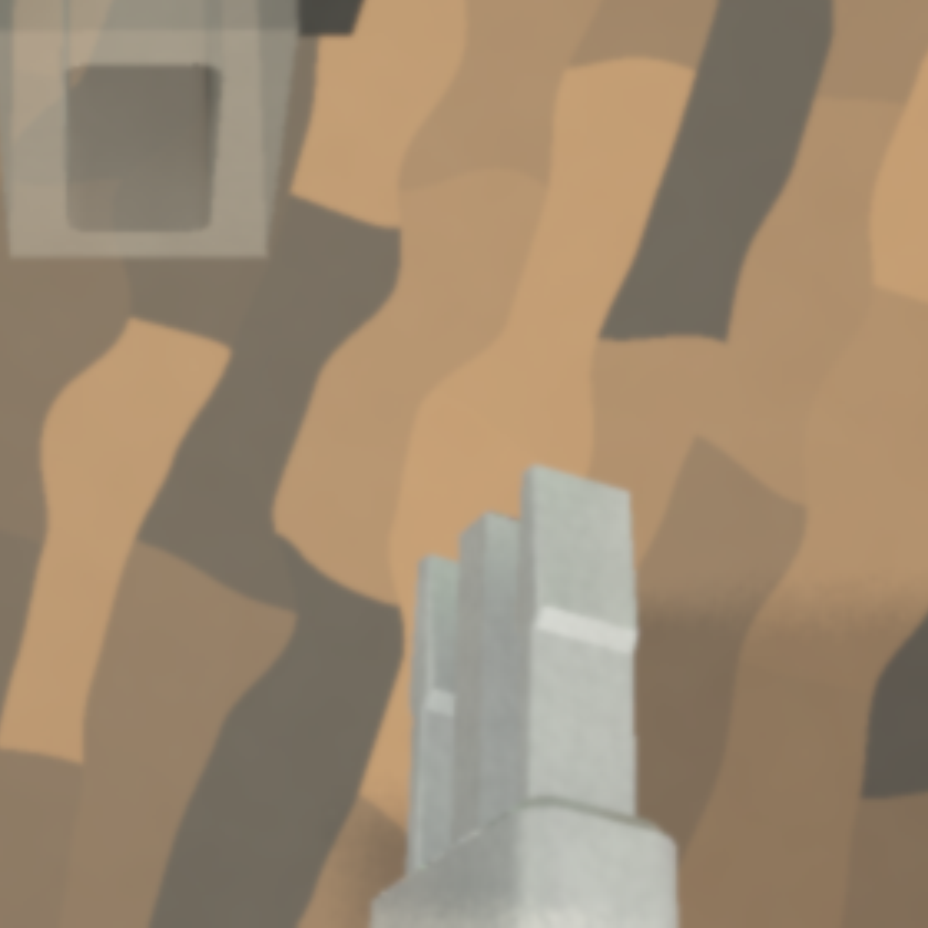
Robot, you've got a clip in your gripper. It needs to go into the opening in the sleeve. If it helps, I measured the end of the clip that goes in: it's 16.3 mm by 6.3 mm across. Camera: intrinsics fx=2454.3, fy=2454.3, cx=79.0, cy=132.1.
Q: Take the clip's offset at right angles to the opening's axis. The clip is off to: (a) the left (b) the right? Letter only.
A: b
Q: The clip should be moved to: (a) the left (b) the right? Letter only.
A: a
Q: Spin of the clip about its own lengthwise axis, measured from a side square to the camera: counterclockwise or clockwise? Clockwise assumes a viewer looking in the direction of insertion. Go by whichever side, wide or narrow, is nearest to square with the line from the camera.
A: Clockwise
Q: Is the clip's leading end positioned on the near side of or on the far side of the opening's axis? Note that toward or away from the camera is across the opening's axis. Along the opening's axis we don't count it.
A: Far side
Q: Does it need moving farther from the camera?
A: No.
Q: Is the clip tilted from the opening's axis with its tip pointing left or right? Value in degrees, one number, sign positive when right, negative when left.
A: 5.4
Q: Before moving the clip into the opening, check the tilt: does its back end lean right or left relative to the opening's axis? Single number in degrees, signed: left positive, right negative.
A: 5.4
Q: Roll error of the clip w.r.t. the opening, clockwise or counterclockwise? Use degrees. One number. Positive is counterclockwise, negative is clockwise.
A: -20.4
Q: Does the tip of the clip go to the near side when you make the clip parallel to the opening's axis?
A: Yes
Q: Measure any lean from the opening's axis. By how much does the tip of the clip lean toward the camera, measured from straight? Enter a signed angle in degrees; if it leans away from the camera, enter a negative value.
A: -10.1°
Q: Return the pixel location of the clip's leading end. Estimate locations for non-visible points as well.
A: (520, 529)
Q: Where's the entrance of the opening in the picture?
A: (140, 153)
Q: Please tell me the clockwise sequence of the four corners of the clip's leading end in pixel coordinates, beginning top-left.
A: (416, 563), (533, 463), (631, 492), (507, 589)
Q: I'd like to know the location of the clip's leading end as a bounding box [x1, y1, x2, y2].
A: [416, 463, 631, 589]
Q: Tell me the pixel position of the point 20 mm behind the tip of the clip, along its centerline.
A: (516, 859)
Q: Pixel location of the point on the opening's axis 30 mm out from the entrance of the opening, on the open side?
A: (147, 841)
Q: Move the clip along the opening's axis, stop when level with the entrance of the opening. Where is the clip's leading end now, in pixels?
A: (514, 465)
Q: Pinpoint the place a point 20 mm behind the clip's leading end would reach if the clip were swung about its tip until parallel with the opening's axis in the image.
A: (548, 878)
